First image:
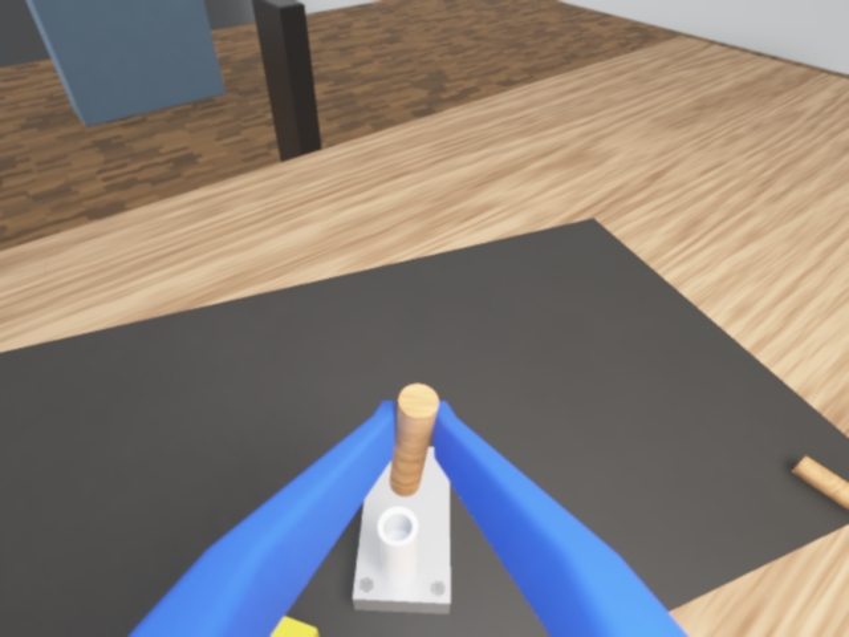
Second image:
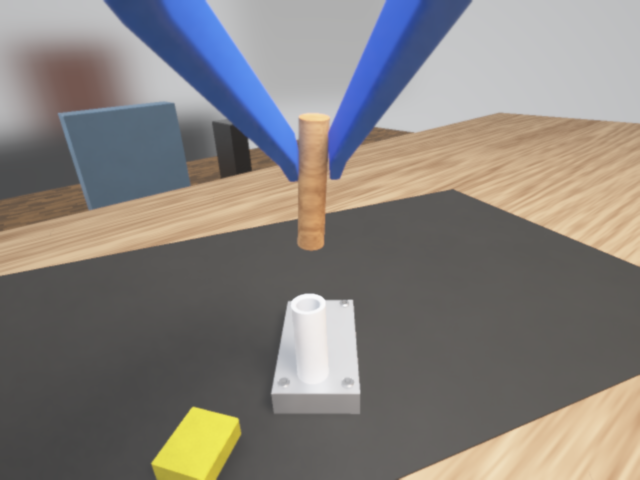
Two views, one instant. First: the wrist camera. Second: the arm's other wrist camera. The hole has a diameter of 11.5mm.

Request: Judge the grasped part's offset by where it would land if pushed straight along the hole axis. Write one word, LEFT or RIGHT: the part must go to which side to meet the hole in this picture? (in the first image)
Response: LEFT
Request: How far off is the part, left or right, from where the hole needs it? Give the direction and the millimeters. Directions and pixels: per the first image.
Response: 3 mm right
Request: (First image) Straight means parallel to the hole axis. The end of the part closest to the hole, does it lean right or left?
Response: It leans left.
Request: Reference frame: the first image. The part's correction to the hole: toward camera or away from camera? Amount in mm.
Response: Toward camera, 2 mm.
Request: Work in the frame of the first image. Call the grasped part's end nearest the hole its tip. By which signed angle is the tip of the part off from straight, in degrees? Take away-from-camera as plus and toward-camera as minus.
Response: +5°
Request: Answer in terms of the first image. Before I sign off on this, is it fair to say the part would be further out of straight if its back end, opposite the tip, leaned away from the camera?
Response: No
